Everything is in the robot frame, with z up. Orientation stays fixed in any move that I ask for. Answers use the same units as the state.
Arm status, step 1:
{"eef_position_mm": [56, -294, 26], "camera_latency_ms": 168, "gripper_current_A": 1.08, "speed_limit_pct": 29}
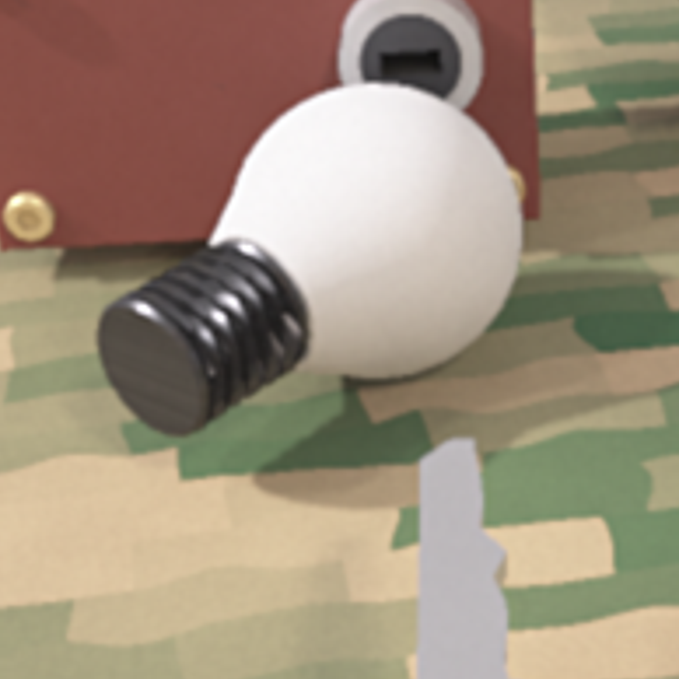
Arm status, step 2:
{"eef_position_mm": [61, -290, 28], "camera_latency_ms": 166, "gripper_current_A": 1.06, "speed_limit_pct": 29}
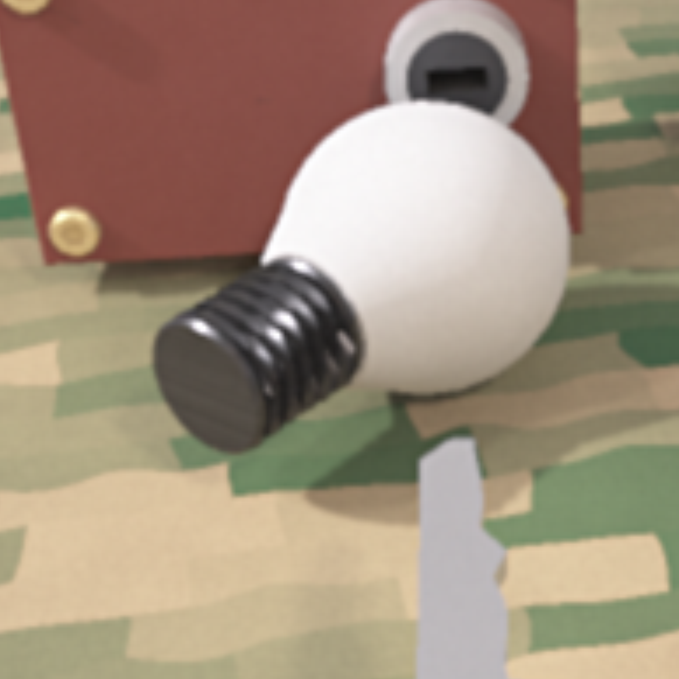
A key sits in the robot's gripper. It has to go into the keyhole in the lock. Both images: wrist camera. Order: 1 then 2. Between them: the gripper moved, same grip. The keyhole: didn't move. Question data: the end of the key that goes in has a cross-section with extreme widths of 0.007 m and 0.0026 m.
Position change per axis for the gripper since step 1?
[5, 4, 2]
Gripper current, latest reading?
1.06 A
